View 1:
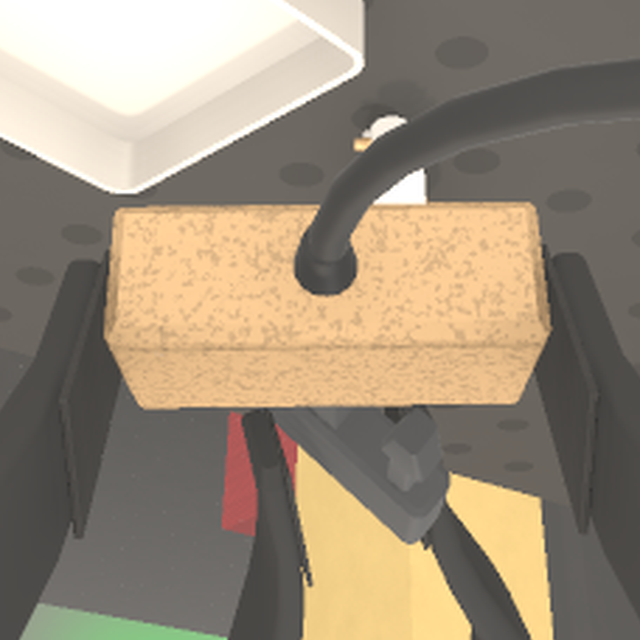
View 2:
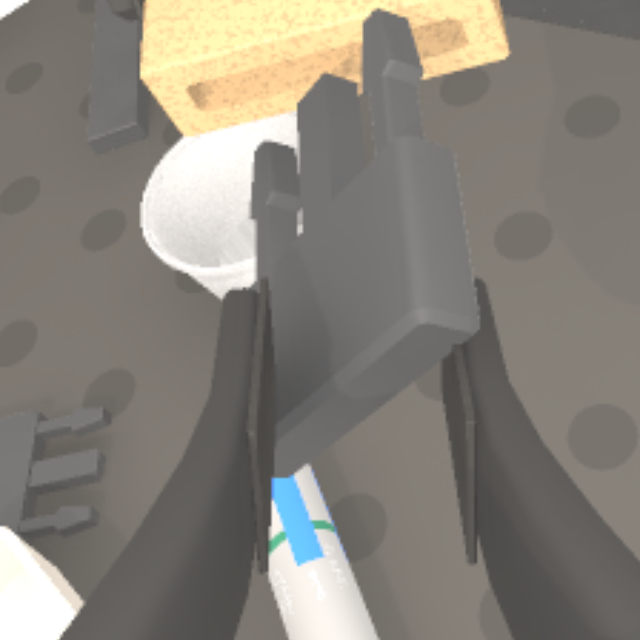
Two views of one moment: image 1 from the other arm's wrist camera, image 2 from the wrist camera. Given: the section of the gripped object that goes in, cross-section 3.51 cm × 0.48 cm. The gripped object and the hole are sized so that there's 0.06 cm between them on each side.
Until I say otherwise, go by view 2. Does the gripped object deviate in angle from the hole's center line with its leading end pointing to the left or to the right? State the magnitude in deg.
0 degrees
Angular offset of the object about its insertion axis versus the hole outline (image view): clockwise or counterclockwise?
counterclockwise
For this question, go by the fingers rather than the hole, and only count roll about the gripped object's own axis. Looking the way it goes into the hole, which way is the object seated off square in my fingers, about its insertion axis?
Clockwise
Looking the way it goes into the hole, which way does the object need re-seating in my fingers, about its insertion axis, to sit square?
Counterclockwise
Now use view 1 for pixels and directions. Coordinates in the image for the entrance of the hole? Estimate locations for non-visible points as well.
(326, 344)
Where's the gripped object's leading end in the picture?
(327, 354)
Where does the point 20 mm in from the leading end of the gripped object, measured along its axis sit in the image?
(327, 399)
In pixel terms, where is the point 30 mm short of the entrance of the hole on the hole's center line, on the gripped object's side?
(327, 411)
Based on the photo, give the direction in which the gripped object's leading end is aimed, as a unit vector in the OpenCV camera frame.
[-0.02, -0.55, -0.83]
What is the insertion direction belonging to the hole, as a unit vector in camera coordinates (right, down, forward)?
[-0.02, -0.55, -0.83]
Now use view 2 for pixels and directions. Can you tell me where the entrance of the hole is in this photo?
(325, 66)
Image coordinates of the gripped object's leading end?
(327, 90)
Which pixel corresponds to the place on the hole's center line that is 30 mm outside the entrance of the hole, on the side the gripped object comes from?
(338, 274)
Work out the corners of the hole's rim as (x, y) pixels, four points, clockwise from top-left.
(182, 86), (458, 15), (470, 46), (201, 113)
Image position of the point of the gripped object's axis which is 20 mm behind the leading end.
(335, 227)
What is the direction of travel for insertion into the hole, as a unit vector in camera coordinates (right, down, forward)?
[-0.06, -0.74, 0.67]
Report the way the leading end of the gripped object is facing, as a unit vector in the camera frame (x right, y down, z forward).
[-0.06, -0.74, 0.67]
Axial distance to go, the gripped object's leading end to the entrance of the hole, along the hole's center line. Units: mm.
3.9 mm
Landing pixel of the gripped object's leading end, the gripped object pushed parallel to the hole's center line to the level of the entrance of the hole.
(325, 66)
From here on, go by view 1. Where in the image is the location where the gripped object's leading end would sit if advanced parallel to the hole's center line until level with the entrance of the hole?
(326, 344)
